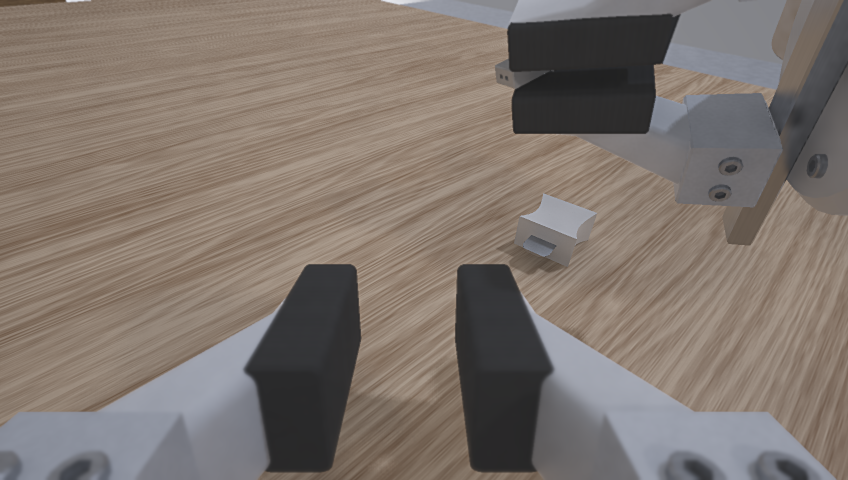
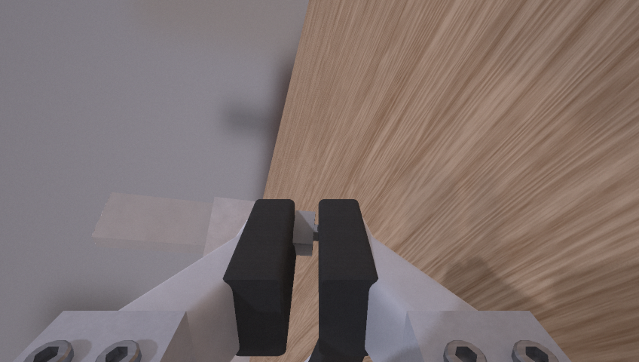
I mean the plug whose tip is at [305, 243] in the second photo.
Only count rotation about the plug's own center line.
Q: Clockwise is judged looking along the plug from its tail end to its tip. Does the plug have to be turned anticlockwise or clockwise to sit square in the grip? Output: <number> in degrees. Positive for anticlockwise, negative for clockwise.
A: 4
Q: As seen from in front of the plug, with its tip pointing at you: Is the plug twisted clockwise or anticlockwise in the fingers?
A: Anticlockwise
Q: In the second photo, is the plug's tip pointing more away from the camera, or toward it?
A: Away
